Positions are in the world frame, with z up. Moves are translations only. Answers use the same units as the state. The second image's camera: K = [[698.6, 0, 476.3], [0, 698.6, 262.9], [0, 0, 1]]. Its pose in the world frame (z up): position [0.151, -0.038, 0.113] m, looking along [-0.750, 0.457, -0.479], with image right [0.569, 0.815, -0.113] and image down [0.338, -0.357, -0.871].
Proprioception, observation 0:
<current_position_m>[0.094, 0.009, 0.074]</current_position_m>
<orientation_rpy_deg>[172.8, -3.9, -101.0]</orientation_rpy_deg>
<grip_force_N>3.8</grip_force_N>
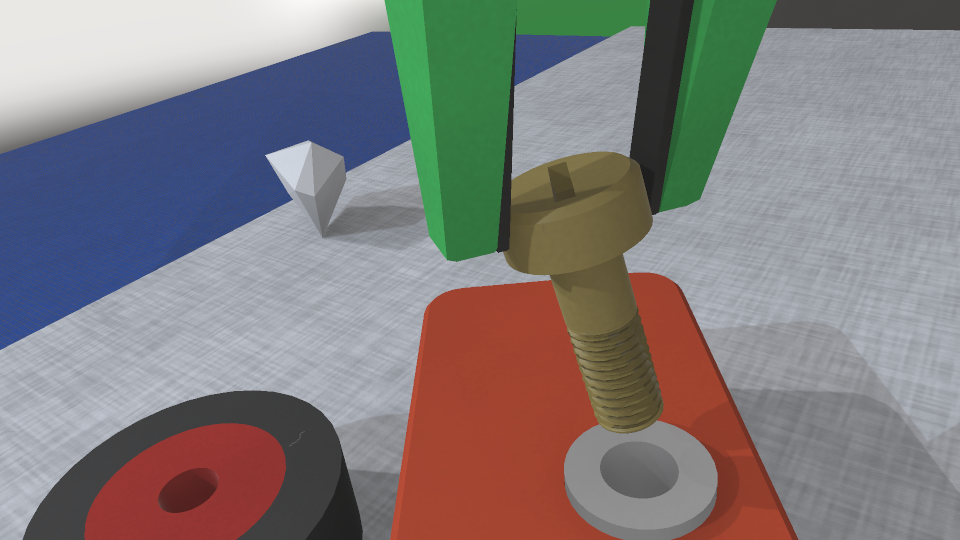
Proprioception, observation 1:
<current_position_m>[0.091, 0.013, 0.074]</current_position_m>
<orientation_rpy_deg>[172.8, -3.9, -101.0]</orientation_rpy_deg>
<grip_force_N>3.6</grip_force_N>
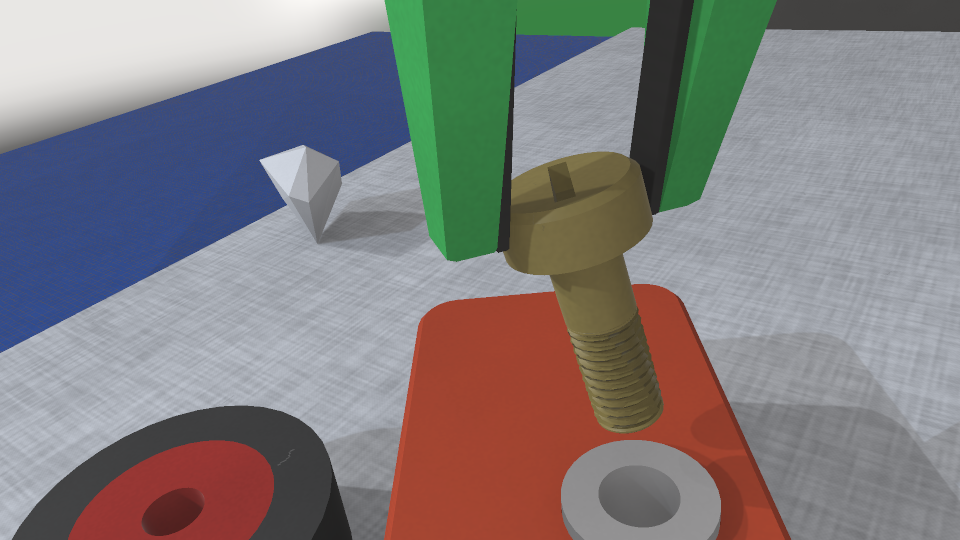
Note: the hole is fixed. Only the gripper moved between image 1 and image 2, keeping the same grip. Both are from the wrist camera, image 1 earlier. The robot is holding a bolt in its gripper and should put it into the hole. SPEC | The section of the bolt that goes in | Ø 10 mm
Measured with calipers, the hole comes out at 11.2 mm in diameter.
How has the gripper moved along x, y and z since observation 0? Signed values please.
[-0.003, 0.004, 0.000]
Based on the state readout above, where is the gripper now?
[0.091, 0.013, 0.074]
